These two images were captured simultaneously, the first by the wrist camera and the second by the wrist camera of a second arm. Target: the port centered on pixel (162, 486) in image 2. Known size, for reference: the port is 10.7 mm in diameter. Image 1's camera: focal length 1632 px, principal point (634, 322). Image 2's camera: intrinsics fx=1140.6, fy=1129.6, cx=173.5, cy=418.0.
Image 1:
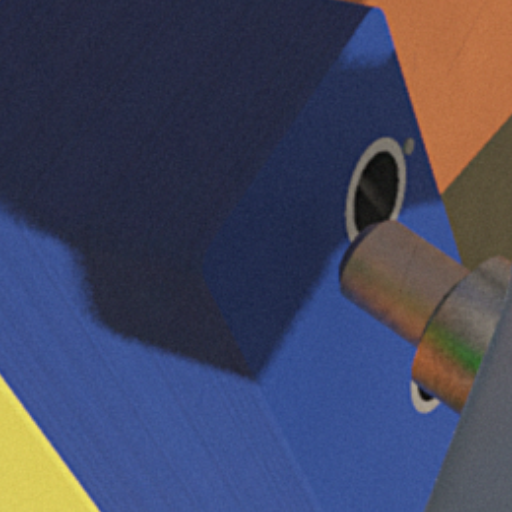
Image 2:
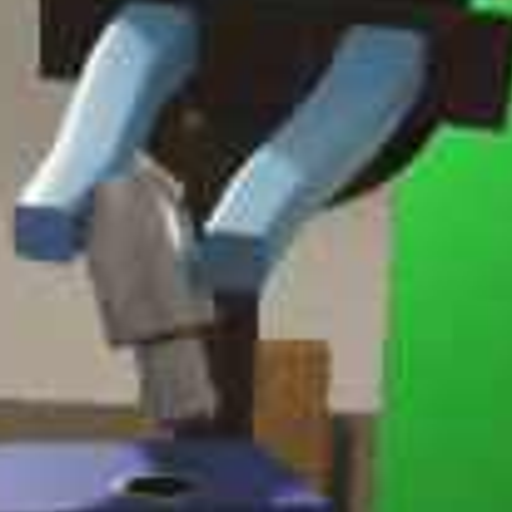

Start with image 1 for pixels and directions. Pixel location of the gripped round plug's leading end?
(359, 251)
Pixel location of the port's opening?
(376, 195)
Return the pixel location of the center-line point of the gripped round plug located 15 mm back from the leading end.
(467, 326)
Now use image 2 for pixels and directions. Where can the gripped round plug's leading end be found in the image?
(188, 425)
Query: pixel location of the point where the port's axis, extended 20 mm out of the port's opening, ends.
(165, 343)
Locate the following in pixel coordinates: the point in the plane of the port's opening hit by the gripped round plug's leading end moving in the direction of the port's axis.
(187, 464)
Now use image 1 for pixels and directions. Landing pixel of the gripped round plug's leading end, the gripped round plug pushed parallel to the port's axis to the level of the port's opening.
(312, 239)
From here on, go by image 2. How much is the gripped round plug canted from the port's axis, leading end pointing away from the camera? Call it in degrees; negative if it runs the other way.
-10.5
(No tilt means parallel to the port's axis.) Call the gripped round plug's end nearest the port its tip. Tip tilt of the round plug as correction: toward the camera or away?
As correction, the tip should be tilted 10.5° away from the camera.
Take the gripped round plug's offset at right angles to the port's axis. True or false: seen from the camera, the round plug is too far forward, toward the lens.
False
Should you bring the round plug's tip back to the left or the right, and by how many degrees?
The left, 16.7°
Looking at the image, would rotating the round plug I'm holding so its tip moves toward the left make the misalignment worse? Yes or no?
No
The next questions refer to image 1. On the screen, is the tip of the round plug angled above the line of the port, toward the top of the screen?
Yes
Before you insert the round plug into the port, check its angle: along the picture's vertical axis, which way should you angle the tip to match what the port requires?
Down
